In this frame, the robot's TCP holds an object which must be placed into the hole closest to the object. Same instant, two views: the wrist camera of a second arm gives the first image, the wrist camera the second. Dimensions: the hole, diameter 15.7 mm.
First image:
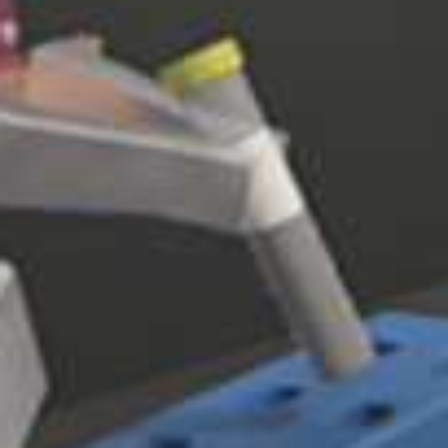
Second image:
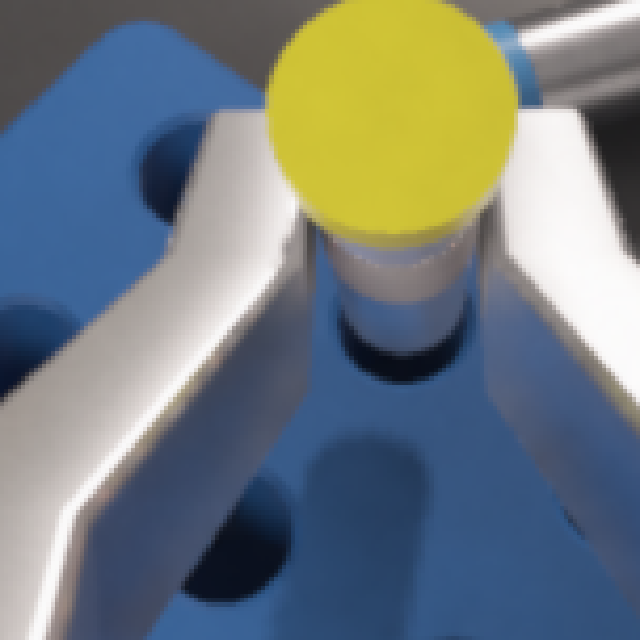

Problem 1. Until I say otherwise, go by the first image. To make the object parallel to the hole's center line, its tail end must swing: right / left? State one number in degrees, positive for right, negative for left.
13
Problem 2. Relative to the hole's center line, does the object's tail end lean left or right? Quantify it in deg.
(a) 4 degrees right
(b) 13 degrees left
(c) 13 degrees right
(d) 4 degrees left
b
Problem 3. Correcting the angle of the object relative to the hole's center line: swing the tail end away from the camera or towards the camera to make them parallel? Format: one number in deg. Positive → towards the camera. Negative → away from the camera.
5
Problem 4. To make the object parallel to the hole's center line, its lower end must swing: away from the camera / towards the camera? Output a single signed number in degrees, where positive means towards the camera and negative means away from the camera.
-5
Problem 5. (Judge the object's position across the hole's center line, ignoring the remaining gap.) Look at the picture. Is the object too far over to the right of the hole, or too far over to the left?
left
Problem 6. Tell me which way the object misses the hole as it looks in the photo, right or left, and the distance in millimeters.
Left, 0.9 millimeters
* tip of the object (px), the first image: (346,370)
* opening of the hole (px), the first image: (359,413)
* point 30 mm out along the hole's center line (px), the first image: (332,289)
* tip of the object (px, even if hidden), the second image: (403,293)
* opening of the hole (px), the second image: (402,320)
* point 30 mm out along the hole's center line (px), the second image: (404,213)
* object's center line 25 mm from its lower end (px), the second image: (400,252)
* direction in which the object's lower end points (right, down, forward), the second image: [0.02, 0.26, 0.97]
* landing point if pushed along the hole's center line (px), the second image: (402,327)
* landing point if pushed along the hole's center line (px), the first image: (355,414)
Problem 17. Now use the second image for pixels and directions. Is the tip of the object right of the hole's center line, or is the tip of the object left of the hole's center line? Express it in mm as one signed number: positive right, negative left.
0.0
